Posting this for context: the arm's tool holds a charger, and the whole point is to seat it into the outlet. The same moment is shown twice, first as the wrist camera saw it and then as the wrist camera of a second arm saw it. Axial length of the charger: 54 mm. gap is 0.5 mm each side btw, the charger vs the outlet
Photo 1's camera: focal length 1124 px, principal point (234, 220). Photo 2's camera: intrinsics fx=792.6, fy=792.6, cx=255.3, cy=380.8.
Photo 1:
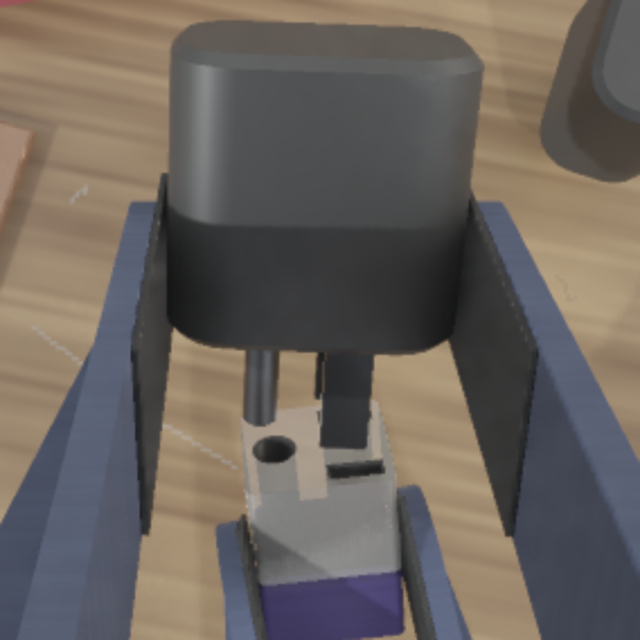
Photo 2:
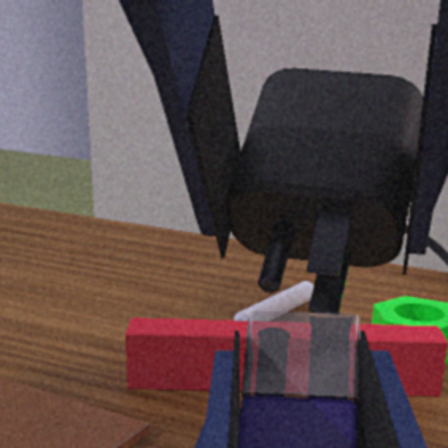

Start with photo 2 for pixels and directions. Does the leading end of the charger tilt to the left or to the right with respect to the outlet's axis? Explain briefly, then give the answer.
Leading end at (297, 290)
50 mm back along its center line: (340, 119)
If it were straight, that would be at (308, 100)
The difference has a component of 33.1 px to the right
At about 4.42 px/mm, that's 33.1 / 4.42 = 7.5 mm
Its tail end leans asin(7.5 / 50) = 9° that way, so its leading end points to the left
Answer: Left
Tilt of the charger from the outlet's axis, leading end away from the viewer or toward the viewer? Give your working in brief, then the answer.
Leading end at (297, 290)
50 mm back along its center line: (340, 119)
If it were straight, that would be at (308, 100)
The difference has a component of 15.3 px away from the viewer
At about 3.26 px/mm, that's 15.3 / 3.26 = 4.7 mm
Its tail end leans asin(4.7 / 50) = 5° that way, so its leading end points toward the viewer
Answer: Toward
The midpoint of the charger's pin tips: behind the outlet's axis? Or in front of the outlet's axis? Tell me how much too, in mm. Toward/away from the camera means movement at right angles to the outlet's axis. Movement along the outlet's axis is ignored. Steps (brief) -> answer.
Photo 2: leading end at (297, 290), outlet at (303, 336)
Photo 1: leading end at (301, 421), outlet at (314, 445)
Let g be the gap along the axis, d the offset away from photo 2's camera, and s the offset to the right in photo 2
s ≈ -1.7 mm
In photo 2 it looks 8.9 mm out along the axis: 0.88 g - 0.48 d = 8.9
In photo 1 it looks 3.4 mm out along the axis: 0.78 g + 0.62 d + 0.04 s = 3.4
Solving: g = 7.8 mm, d = -4.2 mm
Answer: In front, 4.2 mm
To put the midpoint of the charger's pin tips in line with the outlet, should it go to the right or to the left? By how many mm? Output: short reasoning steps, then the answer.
Leading end at (297, 290), outlet at (303, 336)
Gap along the axis ≈ 7.8 mm
Pushed straight in, it lands at (295, 325)
Its miss has a component of 8.9 px to the left
Scale that way ≈ 5.12 px/mm
Offset = 8.9 / 5.12 = 1.7 mm
Answer: Right, 1.7 mm
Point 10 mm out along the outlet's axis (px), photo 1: (309, 388)
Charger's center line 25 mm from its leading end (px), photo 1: (312, 255)
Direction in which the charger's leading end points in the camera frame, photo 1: [-0.03, 0.93, 0.36]
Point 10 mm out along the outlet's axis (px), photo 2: (305, 293)
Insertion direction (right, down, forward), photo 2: [-0.07, 0.90, -0.43]
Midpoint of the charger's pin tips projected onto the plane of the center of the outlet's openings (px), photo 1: (306, 465)
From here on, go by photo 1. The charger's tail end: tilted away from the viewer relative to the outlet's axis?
Yes
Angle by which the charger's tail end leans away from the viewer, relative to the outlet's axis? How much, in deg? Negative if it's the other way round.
6
